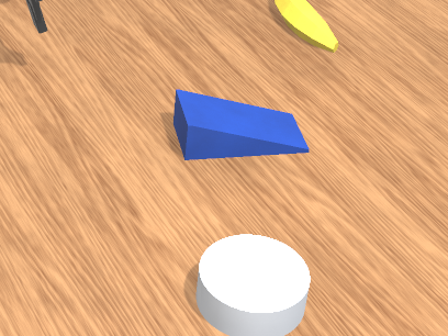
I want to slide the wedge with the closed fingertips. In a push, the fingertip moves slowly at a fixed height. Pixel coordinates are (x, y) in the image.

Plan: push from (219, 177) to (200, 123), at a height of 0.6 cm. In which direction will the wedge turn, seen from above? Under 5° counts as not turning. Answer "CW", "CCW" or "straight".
CW
